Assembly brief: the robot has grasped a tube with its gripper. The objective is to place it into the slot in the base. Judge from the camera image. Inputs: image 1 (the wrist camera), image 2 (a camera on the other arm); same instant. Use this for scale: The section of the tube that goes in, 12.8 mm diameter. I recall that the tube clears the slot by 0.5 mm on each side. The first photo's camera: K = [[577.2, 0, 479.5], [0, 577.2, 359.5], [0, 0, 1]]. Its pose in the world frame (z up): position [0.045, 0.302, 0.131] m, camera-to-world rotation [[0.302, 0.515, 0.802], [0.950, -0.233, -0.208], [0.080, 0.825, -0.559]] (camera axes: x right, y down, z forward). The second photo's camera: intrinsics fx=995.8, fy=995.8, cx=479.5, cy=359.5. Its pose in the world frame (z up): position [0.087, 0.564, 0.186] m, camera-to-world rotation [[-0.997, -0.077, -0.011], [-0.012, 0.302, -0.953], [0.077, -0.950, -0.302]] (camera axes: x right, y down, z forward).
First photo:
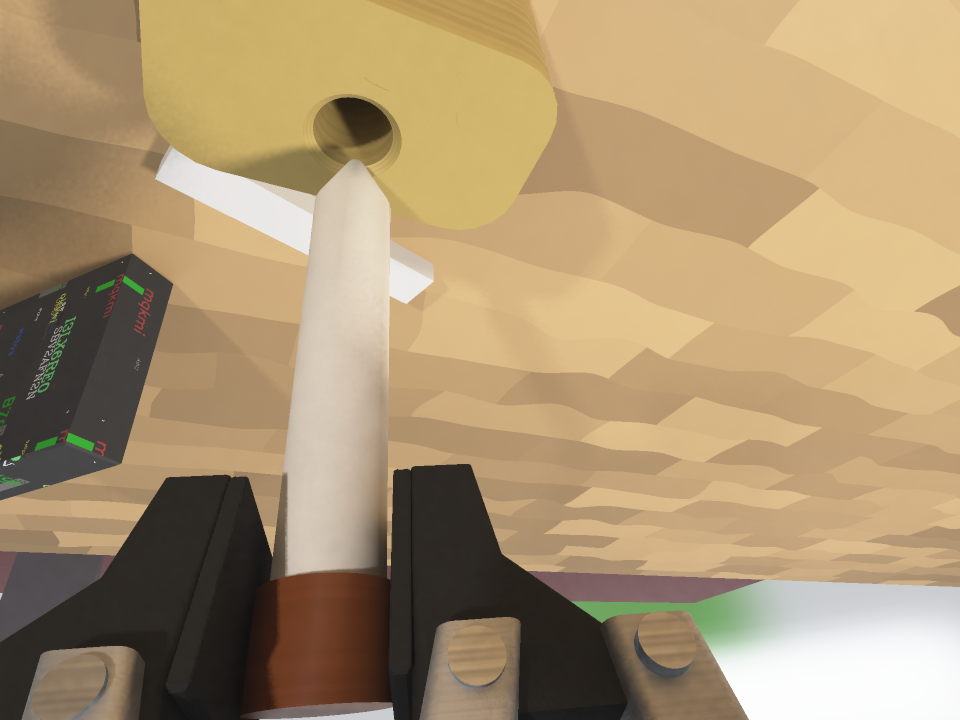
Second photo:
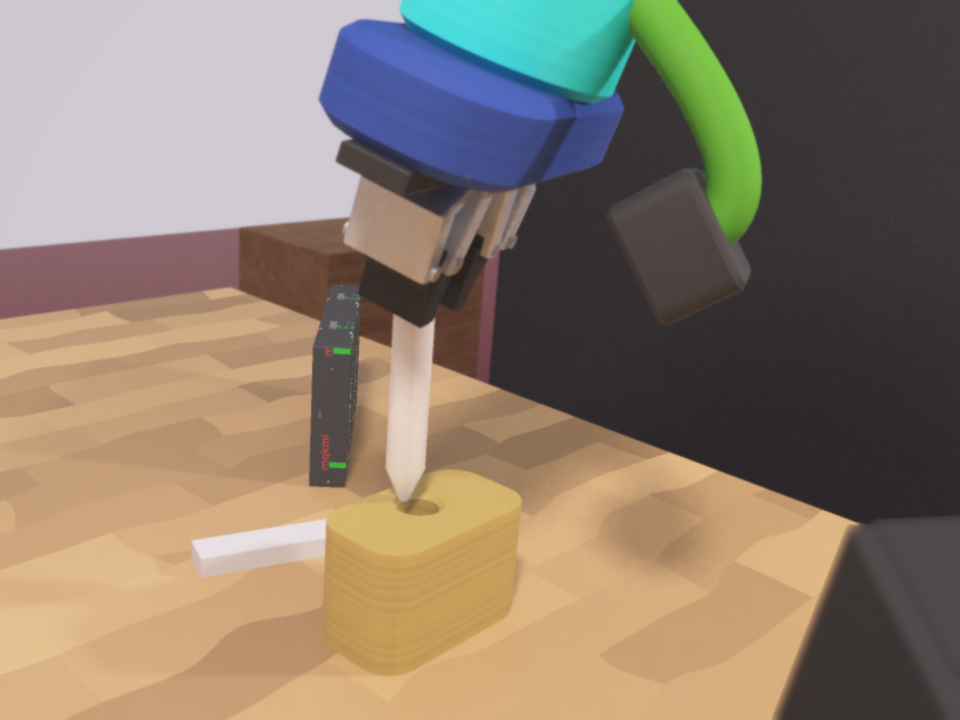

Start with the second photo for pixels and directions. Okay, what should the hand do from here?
Shift the tube 5.1 mm to the right and 2.5 mm toward the viewer. Then push it straight in.
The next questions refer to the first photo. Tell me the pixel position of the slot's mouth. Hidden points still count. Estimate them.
(353, 139)
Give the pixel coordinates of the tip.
(355, 166)
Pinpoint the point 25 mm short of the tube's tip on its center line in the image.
(349, 267)
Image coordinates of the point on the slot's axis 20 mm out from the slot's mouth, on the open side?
(347, 217)
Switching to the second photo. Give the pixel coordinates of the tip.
(403, 499)
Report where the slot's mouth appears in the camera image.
(418, 504)
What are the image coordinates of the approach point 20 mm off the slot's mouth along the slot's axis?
(422, 447)
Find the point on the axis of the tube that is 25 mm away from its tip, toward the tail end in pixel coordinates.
(407, 428)
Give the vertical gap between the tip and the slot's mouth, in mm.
0.1
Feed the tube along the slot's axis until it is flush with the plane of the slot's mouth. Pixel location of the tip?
(403, 499)
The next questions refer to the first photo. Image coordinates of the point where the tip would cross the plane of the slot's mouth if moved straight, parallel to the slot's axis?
(355, 166)
